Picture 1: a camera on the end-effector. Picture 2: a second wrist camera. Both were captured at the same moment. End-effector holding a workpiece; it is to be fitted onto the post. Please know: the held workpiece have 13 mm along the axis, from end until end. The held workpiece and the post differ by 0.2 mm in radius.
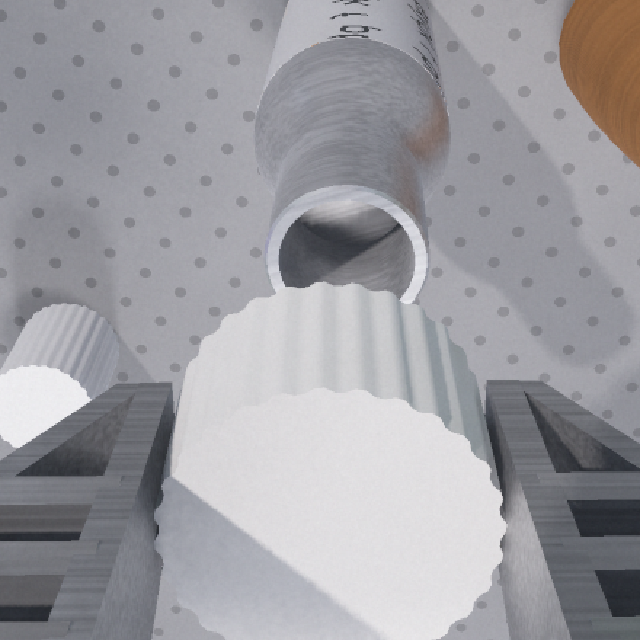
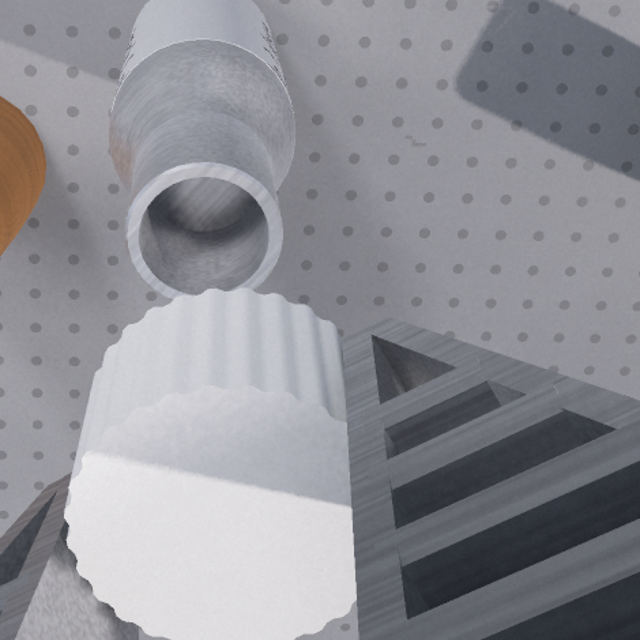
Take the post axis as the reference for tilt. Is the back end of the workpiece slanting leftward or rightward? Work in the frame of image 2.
It slants leftward.
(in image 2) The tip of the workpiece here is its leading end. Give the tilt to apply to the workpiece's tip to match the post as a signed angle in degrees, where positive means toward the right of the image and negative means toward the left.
-2°
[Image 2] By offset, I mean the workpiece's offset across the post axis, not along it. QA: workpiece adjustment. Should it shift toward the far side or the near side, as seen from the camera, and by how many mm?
Near side, 2.3 mm
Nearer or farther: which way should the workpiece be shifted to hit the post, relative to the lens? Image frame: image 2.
Nearer
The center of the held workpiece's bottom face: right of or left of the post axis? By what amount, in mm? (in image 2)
right, 2.0 mm
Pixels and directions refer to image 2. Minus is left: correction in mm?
-2.0 mm
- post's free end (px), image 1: (346, 261)
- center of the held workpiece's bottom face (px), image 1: (329, 413)
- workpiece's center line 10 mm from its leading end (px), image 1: (330, 503)
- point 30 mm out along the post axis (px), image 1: (338, 450)
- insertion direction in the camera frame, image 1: [0.03, -0.34, 0.94]
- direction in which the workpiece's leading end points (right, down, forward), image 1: [-0.01, -0.34, 0.94]
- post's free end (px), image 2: (204, 237)
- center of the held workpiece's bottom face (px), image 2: (231, 412)
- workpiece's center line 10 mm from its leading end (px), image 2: (231, 495)
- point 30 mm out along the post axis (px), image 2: (206, 395)
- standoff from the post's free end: 29.3 mm
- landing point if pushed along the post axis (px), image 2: (222, 255)
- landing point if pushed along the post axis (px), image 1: (340, 237)
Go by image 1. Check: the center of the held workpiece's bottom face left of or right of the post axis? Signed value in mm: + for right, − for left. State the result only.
-0.8
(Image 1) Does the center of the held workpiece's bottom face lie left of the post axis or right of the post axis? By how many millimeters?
left, 0.8 mm
